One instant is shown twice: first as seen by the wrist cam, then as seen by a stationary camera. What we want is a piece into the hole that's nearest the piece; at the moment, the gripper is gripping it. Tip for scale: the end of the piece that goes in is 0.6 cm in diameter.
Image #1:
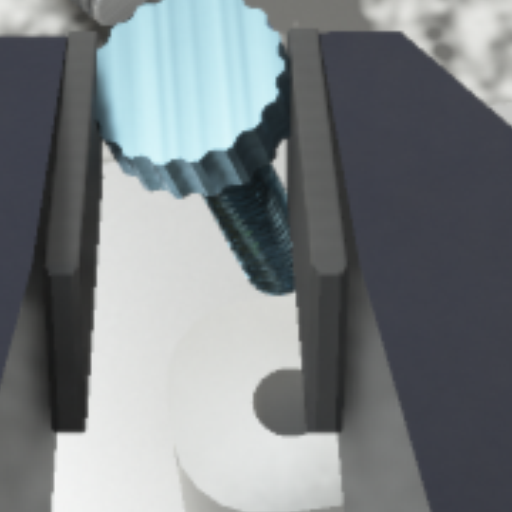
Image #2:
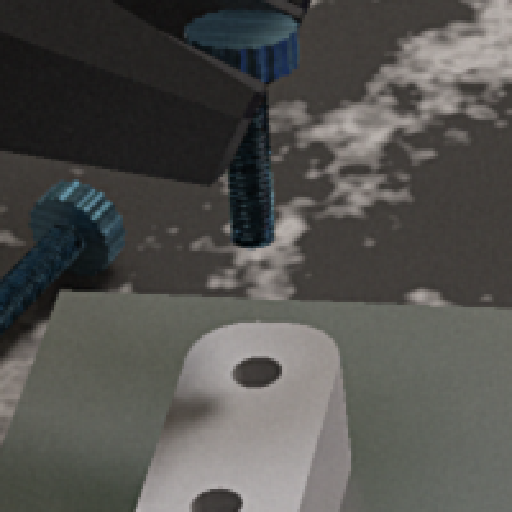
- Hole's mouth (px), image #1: (290, 402)
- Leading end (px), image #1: (281, 265)
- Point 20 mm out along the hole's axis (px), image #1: (285, 296)
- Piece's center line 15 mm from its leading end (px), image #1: (235, 175)
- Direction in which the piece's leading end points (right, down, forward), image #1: [0.32, 0.52, 0.79]
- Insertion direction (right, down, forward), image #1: [0.12, 0.56, 0.82]
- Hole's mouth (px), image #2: (256, 372)
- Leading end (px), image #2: (253, 240)
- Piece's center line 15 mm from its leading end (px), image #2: (247, 134)
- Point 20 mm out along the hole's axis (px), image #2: (241, 253)
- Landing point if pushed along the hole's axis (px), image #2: (270, 372)
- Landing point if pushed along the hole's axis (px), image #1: (287, 384)
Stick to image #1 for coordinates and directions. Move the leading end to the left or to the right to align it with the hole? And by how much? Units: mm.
0.2 mm right
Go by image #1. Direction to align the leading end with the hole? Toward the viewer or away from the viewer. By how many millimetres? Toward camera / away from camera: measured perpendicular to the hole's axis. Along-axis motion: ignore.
1.8 mm toward
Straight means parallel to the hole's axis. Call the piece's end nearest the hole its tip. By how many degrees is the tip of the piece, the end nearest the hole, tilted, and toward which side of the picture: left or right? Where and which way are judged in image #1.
12° to the right
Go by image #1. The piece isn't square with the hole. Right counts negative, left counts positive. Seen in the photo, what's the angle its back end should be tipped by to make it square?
-12°
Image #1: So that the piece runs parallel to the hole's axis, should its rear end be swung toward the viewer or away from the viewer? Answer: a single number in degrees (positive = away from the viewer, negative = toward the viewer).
1
